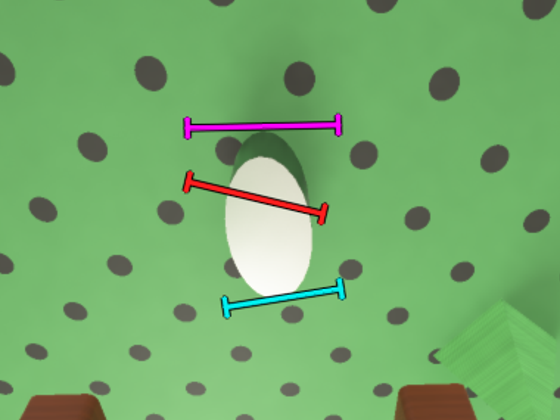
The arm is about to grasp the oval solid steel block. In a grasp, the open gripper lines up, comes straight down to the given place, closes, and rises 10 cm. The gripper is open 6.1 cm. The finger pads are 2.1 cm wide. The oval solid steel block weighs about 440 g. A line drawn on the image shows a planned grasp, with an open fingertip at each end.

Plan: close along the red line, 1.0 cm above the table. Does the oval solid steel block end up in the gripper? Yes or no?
Yes
